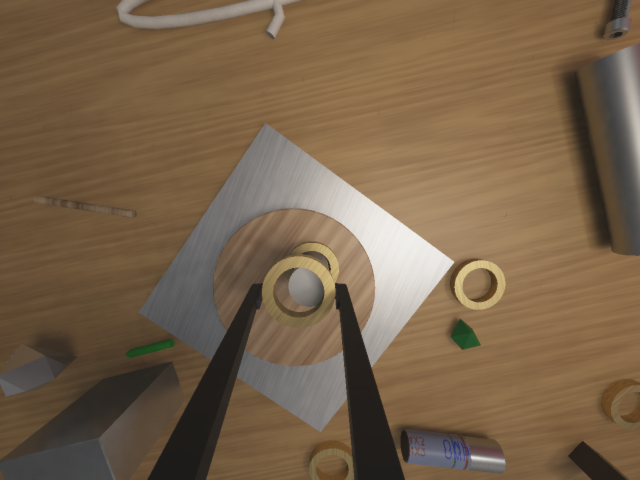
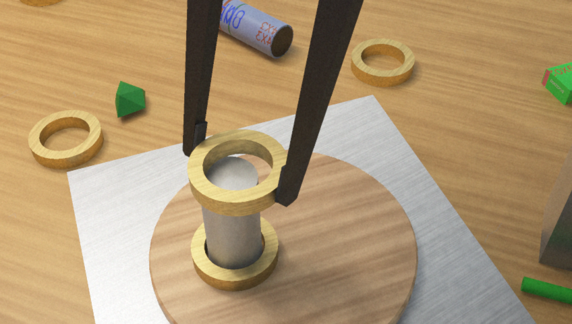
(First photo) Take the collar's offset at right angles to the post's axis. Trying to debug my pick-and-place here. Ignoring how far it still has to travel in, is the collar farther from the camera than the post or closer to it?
Farther
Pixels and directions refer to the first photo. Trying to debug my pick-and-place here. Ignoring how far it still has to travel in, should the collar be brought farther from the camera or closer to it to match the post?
Closer
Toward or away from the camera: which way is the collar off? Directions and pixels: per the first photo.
Away from the camera
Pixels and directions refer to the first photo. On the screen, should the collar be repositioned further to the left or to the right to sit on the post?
It should be repositioned further to the right.
